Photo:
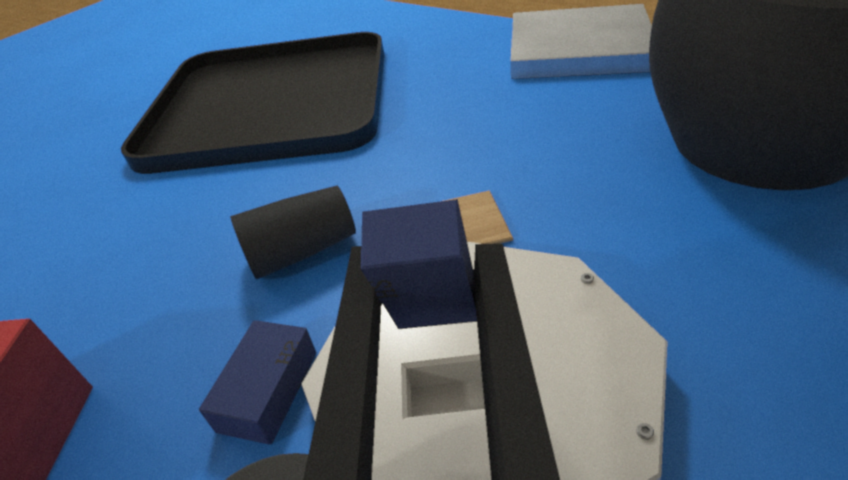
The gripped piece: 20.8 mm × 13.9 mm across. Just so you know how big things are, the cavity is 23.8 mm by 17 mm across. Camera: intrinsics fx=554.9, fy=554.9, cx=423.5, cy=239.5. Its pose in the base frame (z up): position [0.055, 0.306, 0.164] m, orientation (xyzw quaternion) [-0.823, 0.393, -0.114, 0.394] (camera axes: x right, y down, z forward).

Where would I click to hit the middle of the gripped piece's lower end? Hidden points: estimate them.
[436, 301]
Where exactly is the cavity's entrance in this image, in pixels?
[445, 385]
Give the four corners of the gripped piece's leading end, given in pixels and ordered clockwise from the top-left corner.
[399, 282], [472, 274], [476, 320], [400, 328]
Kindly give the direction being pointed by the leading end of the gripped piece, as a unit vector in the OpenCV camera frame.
[0.17, 0.49, 0.86]
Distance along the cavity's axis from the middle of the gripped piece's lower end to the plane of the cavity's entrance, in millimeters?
34.6 mm
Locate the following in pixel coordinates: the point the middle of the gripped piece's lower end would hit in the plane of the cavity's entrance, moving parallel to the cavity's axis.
[449, 377]
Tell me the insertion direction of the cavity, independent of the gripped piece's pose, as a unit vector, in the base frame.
[0.00, 0.00, -1.00]
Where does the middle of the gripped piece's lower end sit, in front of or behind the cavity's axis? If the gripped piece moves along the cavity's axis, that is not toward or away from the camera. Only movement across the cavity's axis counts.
Behind
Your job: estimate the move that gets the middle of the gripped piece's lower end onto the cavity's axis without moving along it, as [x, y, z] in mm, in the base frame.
[-2.8, -0.9, 0.0]
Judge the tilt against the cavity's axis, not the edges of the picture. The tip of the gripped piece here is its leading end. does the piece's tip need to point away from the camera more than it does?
no
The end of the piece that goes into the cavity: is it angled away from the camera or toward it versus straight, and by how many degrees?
Away from the camera, 18°
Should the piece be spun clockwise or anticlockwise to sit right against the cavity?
anticlockwise
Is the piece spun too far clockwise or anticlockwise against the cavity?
clockwise
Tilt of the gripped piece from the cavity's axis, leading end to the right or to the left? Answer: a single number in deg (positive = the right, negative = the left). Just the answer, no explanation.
5
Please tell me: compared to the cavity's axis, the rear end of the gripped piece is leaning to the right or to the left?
Left
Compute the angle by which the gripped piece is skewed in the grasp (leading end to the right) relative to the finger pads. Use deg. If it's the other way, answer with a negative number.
9
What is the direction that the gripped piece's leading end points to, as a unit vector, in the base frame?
[0.27, 0.17, -0.95]
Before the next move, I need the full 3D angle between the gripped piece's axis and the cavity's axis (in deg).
19°
